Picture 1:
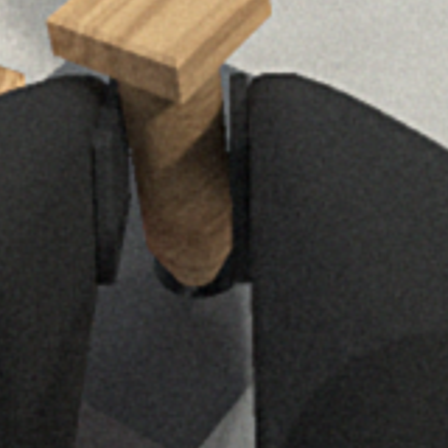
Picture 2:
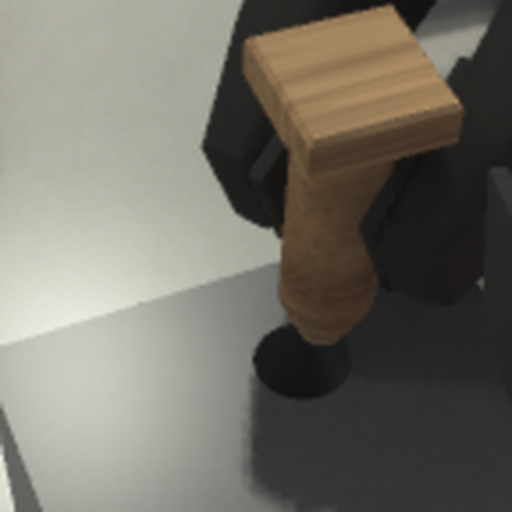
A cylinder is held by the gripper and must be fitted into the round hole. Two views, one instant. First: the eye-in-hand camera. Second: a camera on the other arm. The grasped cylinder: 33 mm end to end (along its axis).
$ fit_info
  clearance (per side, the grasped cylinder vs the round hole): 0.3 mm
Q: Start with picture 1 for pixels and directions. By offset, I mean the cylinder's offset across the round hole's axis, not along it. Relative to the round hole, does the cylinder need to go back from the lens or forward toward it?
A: Back from the lens, 2.8 mm.

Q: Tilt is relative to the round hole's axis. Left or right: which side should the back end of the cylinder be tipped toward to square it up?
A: Right

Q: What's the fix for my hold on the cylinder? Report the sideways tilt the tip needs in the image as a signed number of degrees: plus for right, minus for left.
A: -4°

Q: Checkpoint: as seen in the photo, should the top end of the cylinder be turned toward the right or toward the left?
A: right
